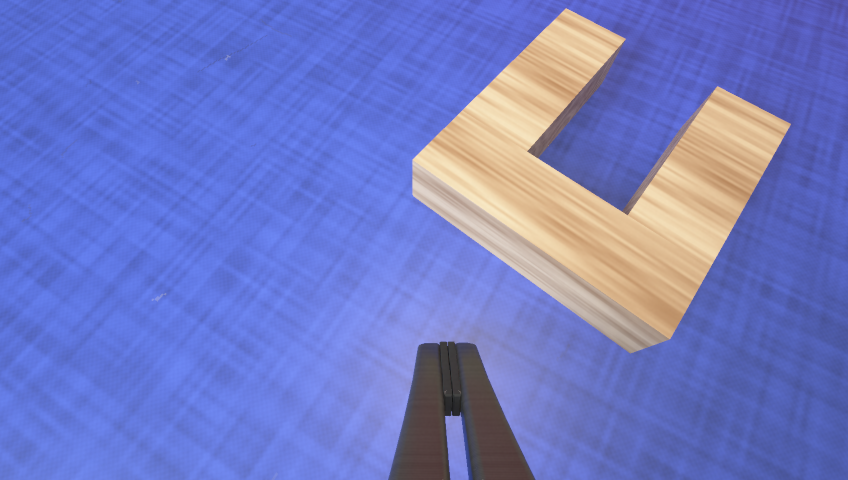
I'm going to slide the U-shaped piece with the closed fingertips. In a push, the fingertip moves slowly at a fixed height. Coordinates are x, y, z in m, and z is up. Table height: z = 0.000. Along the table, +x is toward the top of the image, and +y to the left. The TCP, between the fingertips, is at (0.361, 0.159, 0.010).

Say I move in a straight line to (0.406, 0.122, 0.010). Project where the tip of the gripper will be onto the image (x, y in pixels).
(543, 226)

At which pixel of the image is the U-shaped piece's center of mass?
(586, 171)

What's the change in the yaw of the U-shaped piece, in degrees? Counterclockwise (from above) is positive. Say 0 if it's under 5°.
0
